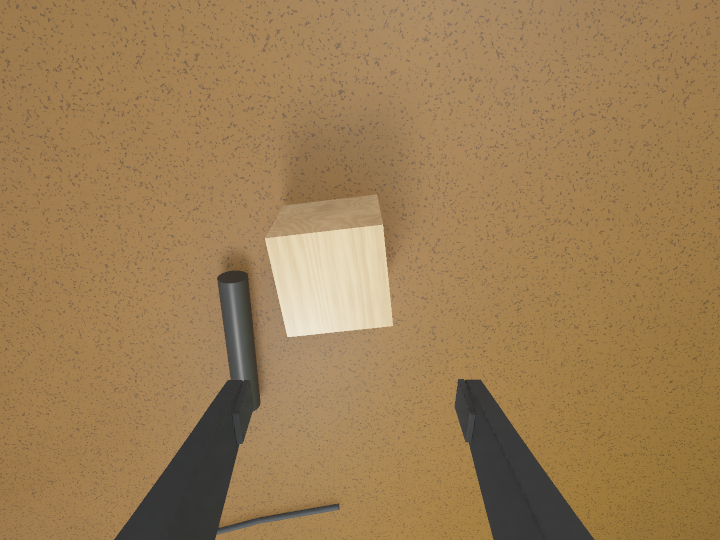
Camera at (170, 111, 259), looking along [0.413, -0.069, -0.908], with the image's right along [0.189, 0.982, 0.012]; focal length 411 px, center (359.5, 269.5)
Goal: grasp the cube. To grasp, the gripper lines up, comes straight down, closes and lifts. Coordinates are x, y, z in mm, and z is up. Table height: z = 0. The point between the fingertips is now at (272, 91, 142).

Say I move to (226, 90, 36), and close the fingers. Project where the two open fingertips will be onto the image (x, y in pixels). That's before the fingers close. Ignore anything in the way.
(268, 196) and (403, 196)

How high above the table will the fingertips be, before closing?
36 mm

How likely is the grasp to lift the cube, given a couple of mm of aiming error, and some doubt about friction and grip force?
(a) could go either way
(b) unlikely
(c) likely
b

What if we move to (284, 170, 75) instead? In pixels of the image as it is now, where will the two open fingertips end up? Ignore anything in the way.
(437, 295) and (581, 295)
